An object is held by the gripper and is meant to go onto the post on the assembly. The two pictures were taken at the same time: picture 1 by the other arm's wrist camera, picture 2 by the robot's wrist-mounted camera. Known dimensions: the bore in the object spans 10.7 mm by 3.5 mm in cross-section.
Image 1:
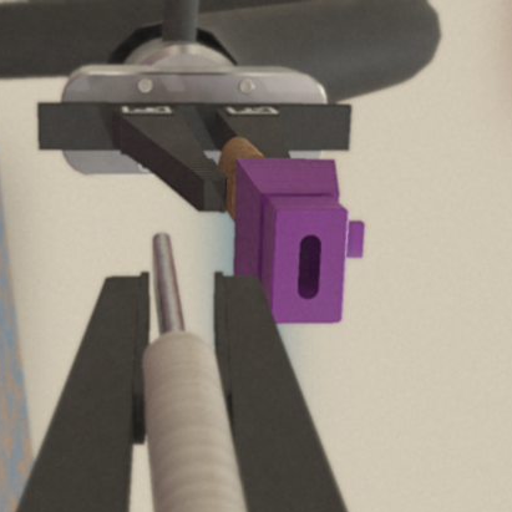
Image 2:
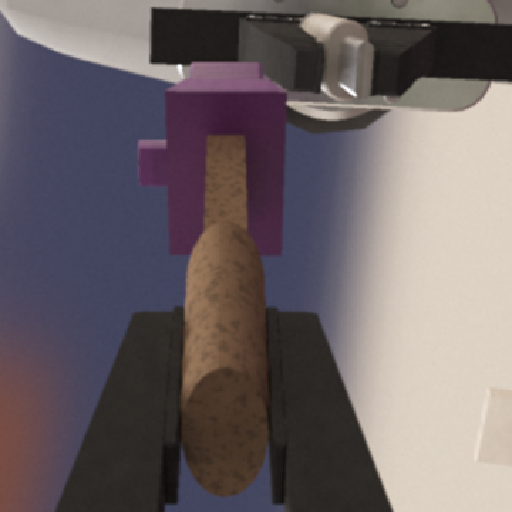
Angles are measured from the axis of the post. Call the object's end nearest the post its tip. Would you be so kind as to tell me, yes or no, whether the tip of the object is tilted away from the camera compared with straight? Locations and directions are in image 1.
No
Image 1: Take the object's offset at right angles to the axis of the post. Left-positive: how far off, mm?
-21 mm
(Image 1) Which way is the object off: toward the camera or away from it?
Away from the camera, 14 mm.
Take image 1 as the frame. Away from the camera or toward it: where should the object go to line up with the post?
Toward it
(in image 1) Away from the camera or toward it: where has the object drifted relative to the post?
Away from it
